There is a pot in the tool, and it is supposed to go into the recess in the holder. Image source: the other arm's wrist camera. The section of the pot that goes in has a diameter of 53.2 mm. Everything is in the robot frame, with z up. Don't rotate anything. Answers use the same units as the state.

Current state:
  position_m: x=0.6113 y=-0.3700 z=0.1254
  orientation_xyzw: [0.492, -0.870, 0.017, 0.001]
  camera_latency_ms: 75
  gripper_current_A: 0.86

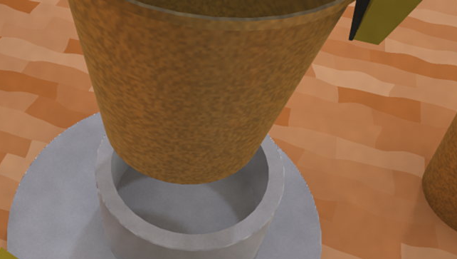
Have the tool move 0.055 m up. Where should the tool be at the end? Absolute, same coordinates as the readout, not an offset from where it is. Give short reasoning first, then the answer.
Now at x=0.6113 y=-0.3700 z=0.1254
Move by x=0.0000 y=0.0000 z=0.0550
x: 0.6113 + 0.0000 = 0.6113
y: -0.3700 + 0.0000 = -0.3700
z: 0.1254 + 0.0550 = 0.1804
Answer: x=0.6113 y=-0.3700 z=0.1804
